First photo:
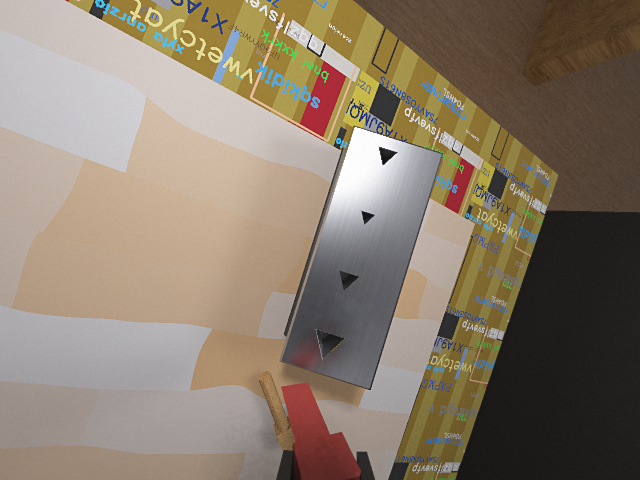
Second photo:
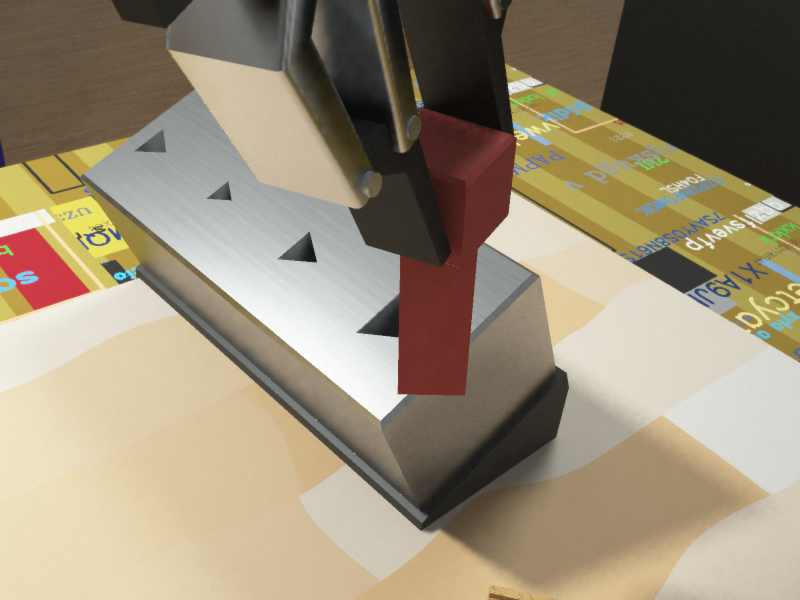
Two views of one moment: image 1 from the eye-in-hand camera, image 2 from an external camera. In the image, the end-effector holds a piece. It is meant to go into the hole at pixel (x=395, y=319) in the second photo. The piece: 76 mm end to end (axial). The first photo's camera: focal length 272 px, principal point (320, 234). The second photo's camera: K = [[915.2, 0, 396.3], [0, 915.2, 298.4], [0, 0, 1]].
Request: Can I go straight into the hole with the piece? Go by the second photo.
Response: No. Swing the piece's tail end 16° left and 8° to the near side, pivoting on its tip. Turn it 16° clockwise, as seen from its tail end. Move the piece 3.3 mm left and 36.2 mm to the far side. Then guide it straight in.
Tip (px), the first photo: (294, 391)
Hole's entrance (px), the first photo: (327, 342)
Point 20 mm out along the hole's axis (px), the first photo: (328, 353)
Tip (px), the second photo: (431, 381)
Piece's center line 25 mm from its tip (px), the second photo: (434, 313)
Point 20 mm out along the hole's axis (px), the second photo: (380, 280)
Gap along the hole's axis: 14.1 mm
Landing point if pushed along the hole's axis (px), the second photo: (440, 406)
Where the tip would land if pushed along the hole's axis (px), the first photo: (296, 381)
